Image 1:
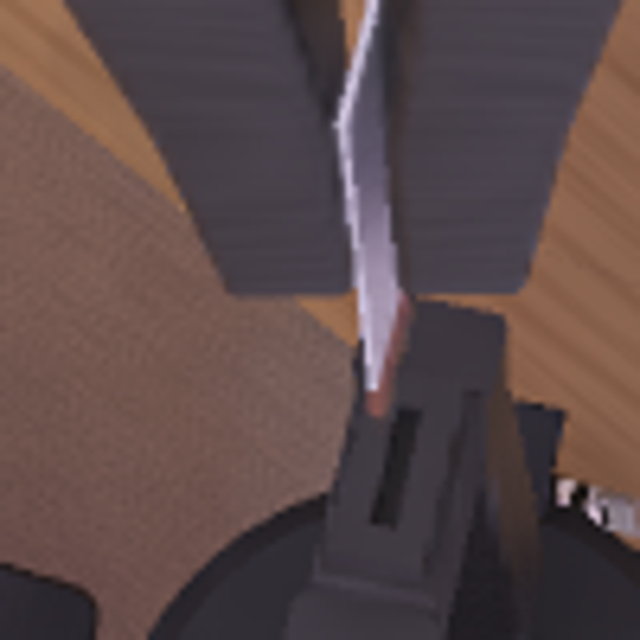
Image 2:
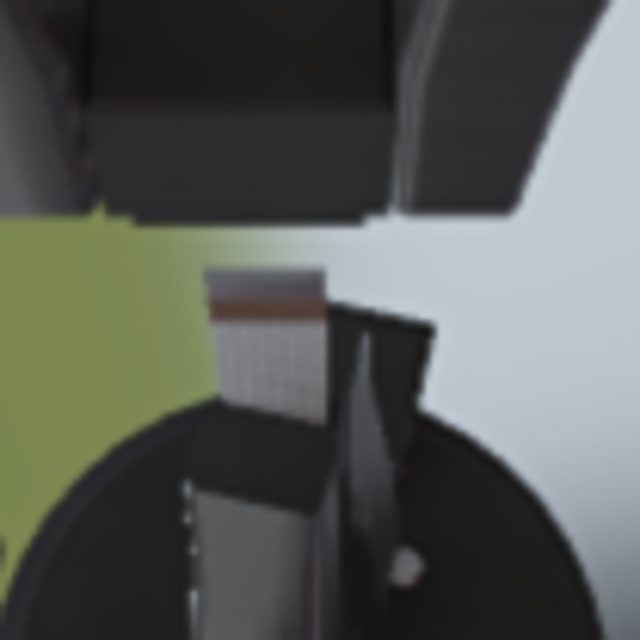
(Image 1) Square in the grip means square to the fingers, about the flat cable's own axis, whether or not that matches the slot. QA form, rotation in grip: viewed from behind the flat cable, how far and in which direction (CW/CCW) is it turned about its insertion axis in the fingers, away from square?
13° CW

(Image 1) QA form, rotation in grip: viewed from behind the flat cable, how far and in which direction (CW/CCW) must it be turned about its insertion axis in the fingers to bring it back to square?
13° CCW
